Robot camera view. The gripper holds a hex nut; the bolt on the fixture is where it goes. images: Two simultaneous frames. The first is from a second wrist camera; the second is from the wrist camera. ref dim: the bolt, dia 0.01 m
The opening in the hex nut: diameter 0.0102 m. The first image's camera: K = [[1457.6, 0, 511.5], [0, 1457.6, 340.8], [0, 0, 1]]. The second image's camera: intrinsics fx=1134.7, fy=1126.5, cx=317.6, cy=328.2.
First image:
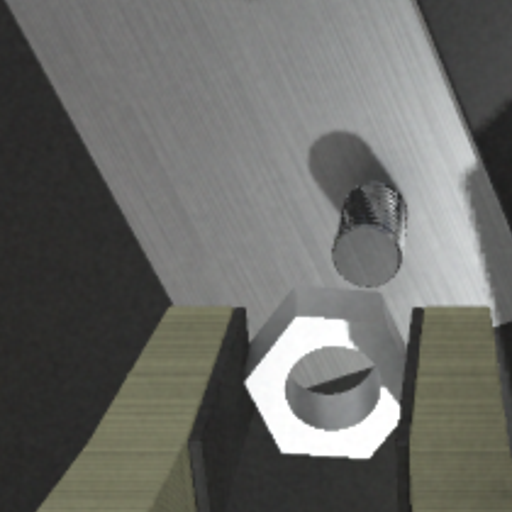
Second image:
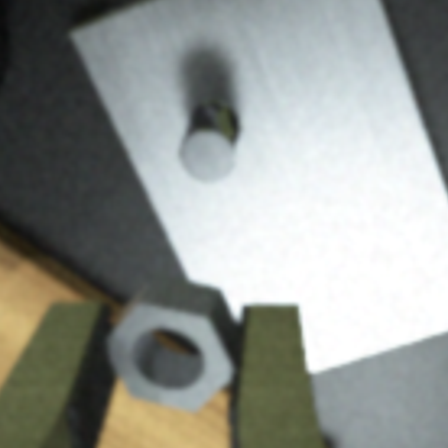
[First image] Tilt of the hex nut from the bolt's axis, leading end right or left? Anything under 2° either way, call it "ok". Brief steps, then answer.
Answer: Leading end at (330, 353)
10 mm back along its center line: (334, 395)
If it were straight, that would be at (319, 401)
The difference has a component of 13.0 px right
At about 9.64 px/mm, that's 13.0 / 9.64 = 1.3 mm
Its tail end leans asin(1.3 / 10) = 7° that way, so its leading end points left
Answer: Left
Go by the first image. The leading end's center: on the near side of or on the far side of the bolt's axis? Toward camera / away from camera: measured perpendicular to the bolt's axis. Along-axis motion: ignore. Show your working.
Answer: The first image: leading end at (330, 353), bolt at (366, 257)
The second image: leading end at (184, 325), bolt at (207, 156)
Let g be the gap along the axis, d the offset away from the first image's camera, and s the offset to the right in the first image
s ≈ -2.0 mm
In the first image it looks 11.2 mm out along the axis: 0.45 g + 0.89 d + 0.01 s = 11.2
In the second image it looks 23.9 mm out along the axis: 0.37 g - 0.93 d + 0.03 s = 23.9
Solving: g = 42.5 mm, d = -8.9 mm
Answer: Near side
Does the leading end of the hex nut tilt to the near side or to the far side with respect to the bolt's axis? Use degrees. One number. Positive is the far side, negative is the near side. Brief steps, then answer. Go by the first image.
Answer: If it were straight, the hex nut would be seen about 31° from end-on
It's seen about 26° from end-on
Its tail end leans 31 - 26 = 5° to the near side, so its leading end points to the far side
Answer: 5
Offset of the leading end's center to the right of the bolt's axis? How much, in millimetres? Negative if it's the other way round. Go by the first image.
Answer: -2.0
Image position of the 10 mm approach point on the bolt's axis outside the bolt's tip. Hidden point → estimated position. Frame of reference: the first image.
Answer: (360, 290)
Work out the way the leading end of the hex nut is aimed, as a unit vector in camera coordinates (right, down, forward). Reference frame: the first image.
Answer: [-0.15, -0.43, 0.89]
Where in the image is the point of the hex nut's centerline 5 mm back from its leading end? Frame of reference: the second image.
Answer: (175, 345)
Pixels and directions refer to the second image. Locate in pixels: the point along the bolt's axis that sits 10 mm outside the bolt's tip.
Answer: (202, 178)
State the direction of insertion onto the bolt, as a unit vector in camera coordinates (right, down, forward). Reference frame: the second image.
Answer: [0.00, -0.49, 0.87]
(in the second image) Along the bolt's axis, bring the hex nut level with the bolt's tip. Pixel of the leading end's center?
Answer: (209, 206)
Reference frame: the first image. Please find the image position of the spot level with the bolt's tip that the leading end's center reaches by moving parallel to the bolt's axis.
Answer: (364, 196)
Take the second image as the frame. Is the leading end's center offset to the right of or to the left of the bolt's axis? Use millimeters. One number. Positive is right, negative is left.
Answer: 2.1
